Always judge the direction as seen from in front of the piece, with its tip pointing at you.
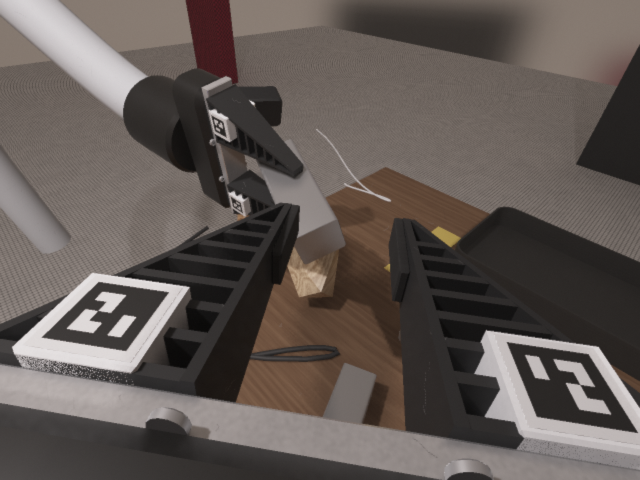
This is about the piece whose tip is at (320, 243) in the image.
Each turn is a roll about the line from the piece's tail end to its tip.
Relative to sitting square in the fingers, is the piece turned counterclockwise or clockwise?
counterclockwise
